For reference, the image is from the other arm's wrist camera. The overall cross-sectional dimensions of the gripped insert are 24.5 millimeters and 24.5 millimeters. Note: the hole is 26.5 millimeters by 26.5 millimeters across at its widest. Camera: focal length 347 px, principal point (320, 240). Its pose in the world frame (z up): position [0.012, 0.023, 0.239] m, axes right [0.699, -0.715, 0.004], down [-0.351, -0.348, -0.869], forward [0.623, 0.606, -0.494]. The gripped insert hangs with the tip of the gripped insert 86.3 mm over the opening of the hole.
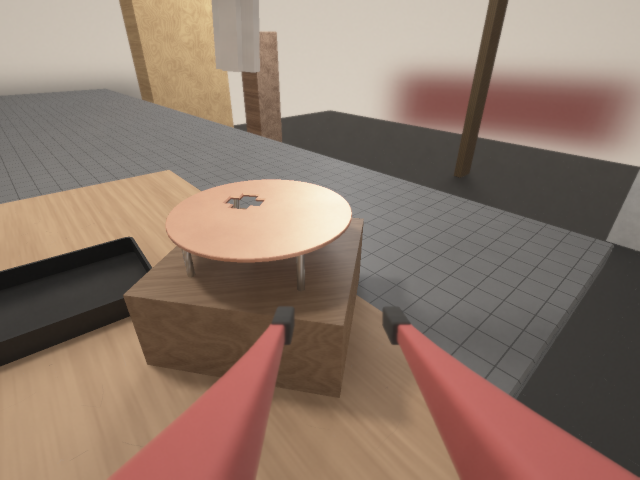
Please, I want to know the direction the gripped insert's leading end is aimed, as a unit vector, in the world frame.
[-0.04, 0.05, -1.00]
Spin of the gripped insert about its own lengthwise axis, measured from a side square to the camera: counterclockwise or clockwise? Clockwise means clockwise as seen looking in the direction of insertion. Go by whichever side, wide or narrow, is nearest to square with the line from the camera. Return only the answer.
Clockwise
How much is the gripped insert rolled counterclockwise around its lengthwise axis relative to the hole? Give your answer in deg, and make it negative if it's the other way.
0
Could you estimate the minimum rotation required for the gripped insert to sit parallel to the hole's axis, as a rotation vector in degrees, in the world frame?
[-3, -2, 0]
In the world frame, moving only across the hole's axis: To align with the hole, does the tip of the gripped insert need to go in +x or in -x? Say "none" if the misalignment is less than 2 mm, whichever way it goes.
-x
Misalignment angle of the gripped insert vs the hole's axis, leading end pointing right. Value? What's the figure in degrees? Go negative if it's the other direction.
-4
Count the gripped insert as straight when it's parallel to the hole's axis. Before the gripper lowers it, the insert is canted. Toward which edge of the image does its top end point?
Right
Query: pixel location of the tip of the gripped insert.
(238, 70)
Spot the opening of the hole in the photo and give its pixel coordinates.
(244, 200)
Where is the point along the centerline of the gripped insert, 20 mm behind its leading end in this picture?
(236, 32)
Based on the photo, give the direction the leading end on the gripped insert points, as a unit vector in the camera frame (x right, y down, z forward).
[-0.07, 0.86, 0.50]
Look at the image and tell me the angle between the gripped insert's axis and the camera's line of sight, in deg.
85
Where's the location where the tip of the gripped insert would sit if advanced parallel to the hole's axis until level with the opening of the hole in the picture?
(251, 198)
